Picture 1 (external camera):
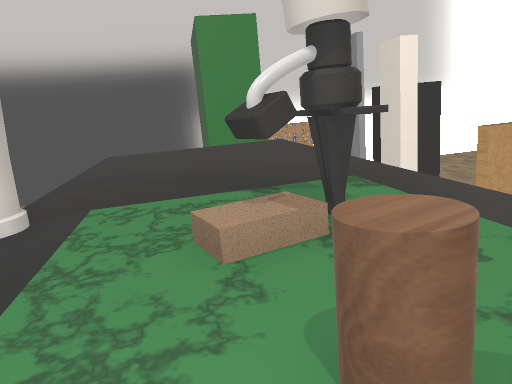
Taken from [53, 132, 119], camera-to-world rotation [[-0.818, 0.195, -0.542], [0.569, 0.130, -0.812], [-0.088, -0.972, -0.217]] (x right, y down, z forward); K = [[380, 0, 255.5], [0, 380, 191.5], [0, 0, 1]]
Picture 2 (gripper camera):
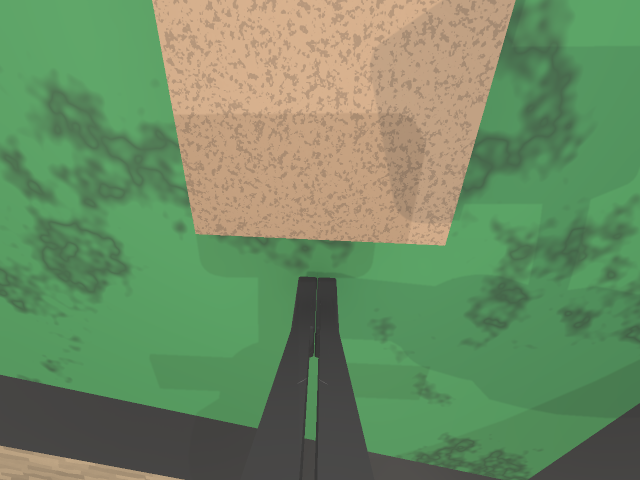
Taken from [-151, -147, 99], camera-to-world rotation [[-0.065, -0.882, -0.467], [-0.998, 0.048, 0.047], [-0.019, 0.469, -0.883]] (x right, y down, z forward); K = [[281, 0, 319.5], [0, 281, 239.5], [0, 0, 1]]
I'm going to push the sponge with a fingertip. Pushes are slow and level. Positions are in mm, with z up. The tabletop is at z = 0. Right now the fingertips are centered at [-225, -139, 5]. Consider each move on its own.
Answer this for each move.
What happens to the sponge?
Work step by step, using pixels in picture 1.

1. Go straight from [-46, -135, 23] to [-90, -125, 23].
Center of mass: [258, 222]
Path: [174, 243] to [230, 232]
Looking along the push, its line passes 34 mm right of the center of mass.
Pushing on the right turns it counterclockwise.
Answer: It slides, and turns counterclockwise by about 10° (seen from above).

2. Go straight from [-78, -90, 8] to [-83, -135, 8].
Center of mass: [258, 222]
Path: [242, 266] to [218, 249]
Looking along the push, its line passes 50 mm left of the center of mass.
Pushing on the left turns it clockwise.
Answer: It slides, and turns clockwise by about 15° (seen from above).
